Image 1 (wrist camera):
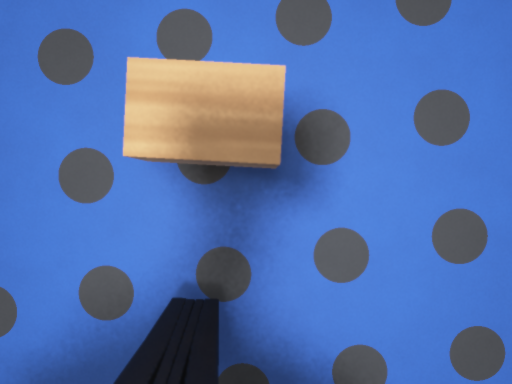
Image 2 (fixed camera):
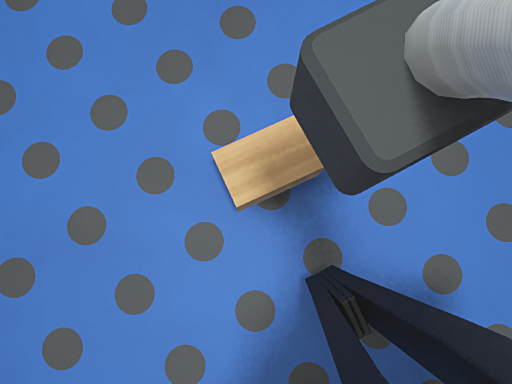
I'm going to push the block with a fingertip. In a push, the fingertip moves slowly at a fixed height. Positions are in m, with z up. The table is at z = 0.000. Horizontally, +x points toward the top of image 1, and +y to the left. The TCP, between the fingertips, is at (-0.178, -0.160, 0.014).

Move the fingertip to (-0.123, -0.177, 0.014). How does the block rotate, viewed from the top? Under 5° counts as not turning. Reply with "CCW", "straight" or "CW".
CCW
